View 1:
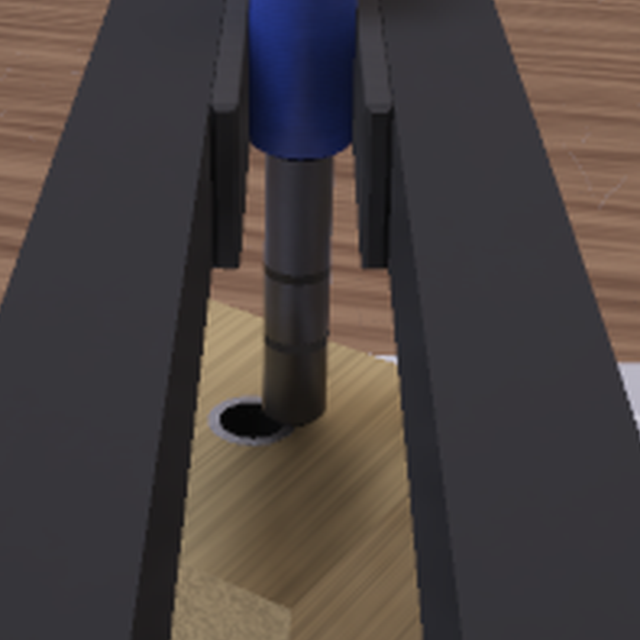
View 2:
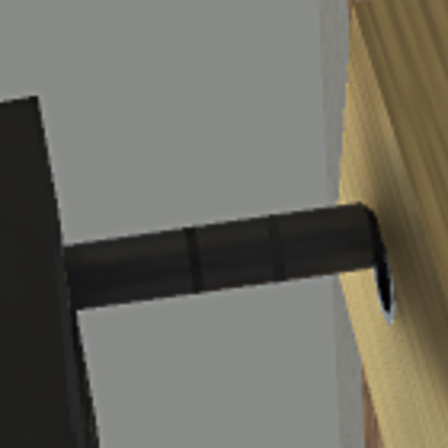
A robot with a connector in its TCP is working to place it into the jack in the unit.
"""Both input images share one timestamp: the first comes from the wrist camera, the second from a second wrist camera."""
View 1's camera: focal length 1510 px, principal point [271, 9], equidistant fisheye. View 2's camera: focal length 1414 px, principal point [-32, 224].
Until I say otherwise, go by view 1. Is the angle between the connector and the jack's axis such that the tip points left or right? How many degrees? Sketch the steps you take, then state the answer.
Tip at [293, 414]
30 mm back along its center line: [300, 138]
If it were straight, that would be at [304, 139]
The difference has a component of 3.8 px left
At about 10.99 px/mm, that's 3.8 / 10.99 = 0.3 mm
Its back end leans asin(0.3 / 30) = 1° that way, so its tip points right
Answer: Right, 1°
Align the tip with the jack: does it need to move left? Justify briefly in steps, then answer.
Tip at [293, 414], jack at [252, 420]
Gap along the axis ≈ 0.2 mm
Pushed straight in, it lands at [293, 416]
Its miss has a component of 41.5 px right
Scale that way ≈ 10.09 px/mm
Offset = 41.5 / 10.09 = 4.1 mm
Answer: Yes
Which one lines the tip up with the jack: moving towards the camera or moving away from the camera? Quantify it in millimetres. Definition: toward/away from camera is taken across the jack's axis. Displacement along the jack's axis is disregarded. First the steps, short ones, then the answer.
View 1: tip at [293, 414], jack at [252, 420]
View 2: tip at [376, 234], jack at [383, 278]
Let g be the gap along the axis, d the offset away from view 1's camera, and s the offset to the right in view 1
s ≈ 4.1 mm
In view 1 it looks 0.7 mm out along the axis: 0.83 g + 0.56 d - 0.01 s = 0.7
In view 2 it looks 0.0 mm out along the axis: 0.98 g + 0.17 d - 0.07 s = 0.0
Solving: g = 0.1 mm, d = 1.2 mm
Answer: Towards, 1.2 mm
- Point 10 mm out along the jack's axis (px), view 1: [254, 334]
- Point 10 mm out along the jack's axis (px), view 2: [275, 292]
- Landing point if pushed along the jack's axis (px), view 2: [377, 233]
